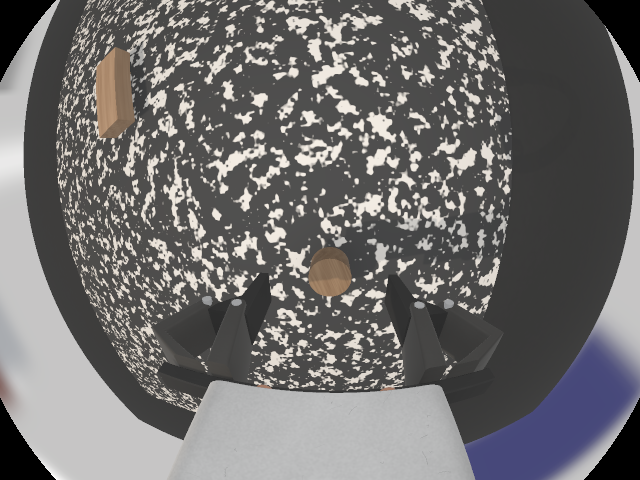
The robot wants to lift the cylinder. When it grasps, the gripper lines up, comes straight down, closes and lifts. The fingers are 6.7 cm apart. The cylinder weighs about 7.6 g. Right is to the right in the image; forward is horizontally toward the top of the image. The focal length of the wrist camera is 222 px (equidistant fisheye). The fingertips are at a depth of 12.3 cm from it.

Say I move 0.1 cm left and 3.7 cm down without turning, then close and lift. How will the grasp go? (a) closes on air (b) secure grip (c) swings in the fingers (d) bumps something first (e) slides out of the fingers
b

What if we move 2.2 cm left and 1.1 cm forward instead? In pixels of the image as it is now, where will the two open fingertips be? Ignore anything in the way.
(232, 268) and (349, 271)

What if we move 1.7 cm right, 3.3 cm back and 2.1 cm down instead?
(304, 313) and (396, 312)

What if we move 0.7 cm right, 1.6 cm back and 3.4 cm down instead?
(292, 282) and (382, 283)

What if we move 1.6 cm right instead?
(296, 288) and (411, 288)

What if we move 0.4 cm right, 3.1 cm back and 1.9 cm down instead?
(286, 310) and (379, 311)

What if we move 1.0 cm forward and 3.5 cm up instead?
(248, 308) and (406, 311)

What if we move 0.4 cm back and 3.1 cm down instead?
(281, 270) and (375, 271)
